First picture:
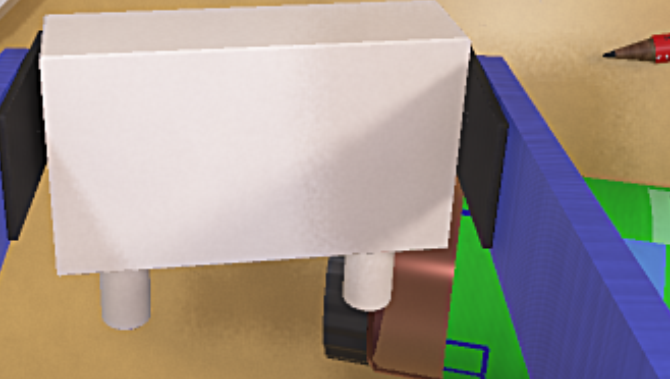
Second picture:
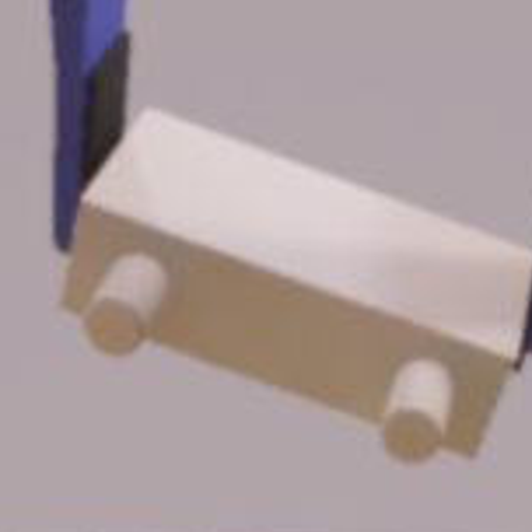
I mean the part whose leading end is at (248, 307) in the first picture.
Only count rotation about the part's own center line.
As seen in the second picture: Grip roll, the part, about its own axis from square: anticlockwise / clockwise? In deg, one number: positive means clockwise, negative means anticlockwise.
+9
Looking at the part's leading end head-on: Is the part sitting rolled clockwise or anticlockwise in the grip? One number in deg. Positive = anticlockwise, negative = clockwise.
-9
